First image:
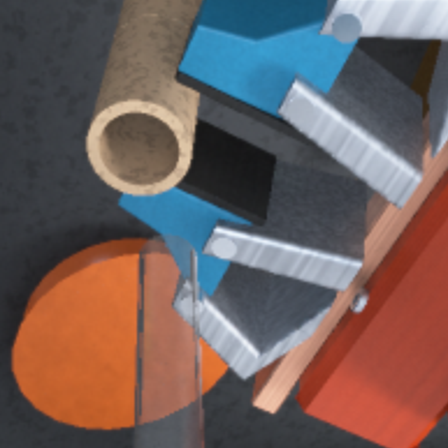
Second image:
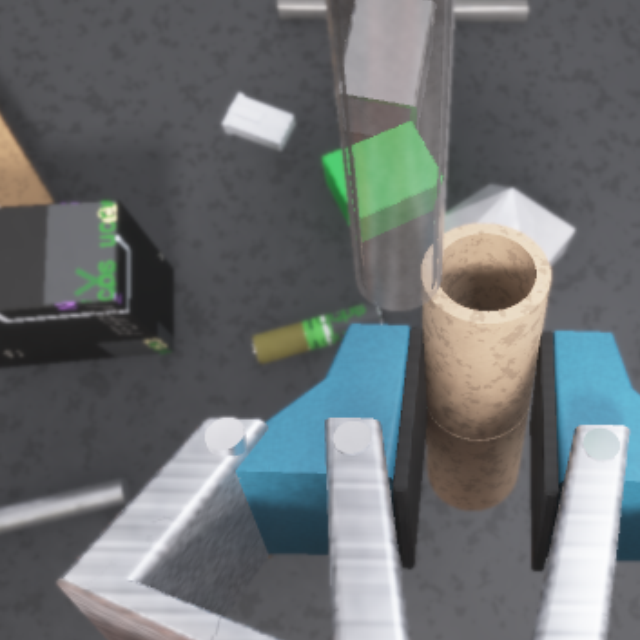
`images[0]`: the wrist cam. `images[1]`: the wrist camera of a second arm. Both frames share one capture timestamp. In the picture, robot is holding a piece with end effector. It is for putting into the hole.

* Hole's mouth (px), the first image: x=139, y=149
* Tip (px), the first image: x=167, y=259
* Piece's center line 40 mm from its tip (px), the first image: x=168, y=430
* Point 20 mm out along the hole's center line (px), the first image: x=125, y=219
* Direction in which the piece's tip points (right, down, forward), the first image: [-0.03, -0.74, 0.68]
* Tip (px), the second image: x=399, y=274
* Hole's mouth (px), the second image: x=486, y=270
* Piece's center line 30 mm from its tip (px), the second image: x=392, y=70
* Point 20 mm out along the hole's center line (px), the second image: x=494, y=159
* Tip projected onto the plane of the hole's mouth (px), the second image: x=402, y=331
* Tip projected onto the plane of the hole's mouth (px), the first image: x=173, y=220
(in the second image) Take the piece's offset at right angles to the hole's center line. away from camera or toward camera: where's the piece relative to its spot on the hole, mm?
toward camera, 9.6 mm
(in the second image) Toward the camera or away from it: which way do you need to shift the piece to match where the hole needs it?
Away
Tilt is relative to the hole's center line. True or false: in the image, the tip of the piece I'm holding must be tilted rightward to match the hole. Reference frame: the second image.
True
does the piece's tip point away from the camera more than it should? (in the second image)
yes
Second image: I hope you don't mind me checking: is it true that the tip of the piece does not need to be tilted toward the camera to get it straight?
No
